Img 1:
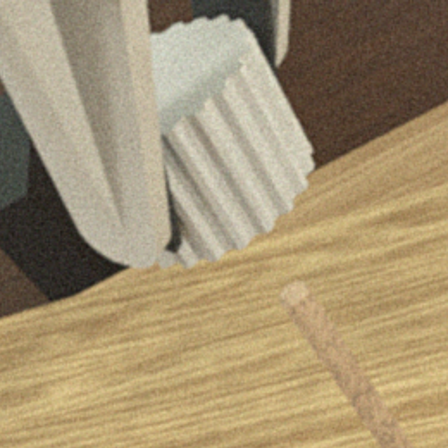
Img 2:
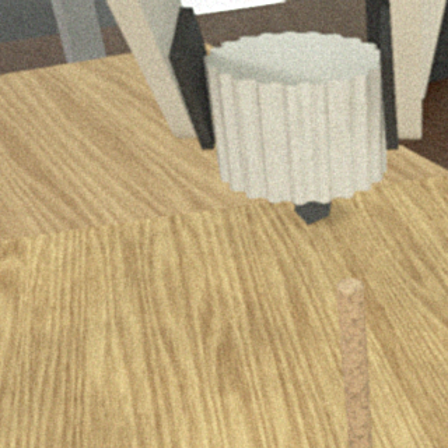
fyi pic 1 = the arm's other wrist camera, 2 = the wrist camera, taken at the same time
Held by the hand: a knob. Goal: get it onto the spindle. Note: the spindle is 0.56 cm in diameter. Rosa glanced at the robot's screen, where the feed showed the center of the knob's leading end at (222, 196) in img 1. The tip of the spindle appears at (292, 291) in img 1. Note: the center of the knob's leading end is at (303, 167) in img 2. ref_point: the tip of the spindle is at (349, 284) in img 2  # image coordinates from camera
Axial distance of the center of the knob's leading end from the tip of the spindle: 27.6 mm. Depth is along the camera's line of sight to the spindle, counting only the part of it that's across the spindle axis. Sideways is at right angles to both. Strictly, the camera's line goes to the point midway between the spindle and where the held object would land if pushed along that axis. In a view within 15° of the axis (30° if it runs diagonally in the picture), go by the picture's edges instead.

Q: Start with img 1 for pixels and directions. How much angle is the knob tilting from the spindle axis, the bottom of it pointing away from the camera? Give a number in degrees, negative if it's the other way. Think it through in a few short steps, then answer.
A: Bottom at (222, 196)
10 mm back along its center line: (187, 141)
If it were straight, that would be at (185, 142)
The difference has a component of 0.4 px farther from the camera
At about 3.46 px/mm, that's 0.4 / 3.46 = 0.1 mm
Its top leans asin(0.1 / 10) = 1° that way, so its bottom points closer to the camera
Answer: -1
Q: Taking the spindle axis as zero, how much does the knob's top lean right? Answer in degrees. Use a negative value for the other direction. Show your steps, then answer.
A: Bottom at (222, 196)
10 mm back along its center line: (187, 141)
If it were straight, that would be at (185, 142)
The difference has a component of 2.5 px right
At about 7.27 px/mm, that's 2.5 / 7.27 = 0.3 mm
Its top leans asin(0.3 / 10) = 2° that way, so its bottom points left
Answer: 2
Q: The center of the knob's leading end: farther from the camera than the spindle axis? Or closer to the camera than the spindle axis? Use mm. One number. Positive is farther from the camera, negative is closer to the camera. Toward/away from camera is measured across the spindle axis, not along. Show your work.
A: Img 1: bottom at (222, 196), spindle at (292, 291)
Img 2: bottom at (303, 167), spindle at (349, 284)
Let g be the gap along the axis, d the offset away from img 1's camera, and s the offset to the right in img 1
s ≈ -0.7 mm
In img 1 it looks 17.0 mm out along the axis: 0.8 g + 0.6 d = 17.0
In img 2 it looks -6.7 mm across the axis (right is positive): 0.74 d + 0.67 s = -6.7
Solving: g = 27.6 mm, d = -8.4 mm
Answer: -8.4
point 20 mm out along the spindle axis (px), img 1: (234, 206)
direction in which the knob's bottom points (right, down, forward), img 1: [0.38, 0.61, 0.70]
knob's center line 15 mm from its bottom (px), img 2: (298, 83)
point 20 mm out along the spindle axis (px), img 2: (343, 193)
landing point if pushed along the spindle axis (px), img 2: (316, 299)
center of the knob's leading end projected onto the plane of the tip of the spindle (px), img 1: (306, 319)
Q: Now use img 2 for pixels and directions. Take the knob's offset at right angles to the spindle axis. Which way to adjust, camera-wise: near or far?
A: Far.
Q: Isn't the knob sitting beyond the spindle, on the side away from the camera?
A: No
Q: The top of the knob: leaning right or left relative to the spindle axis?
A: right
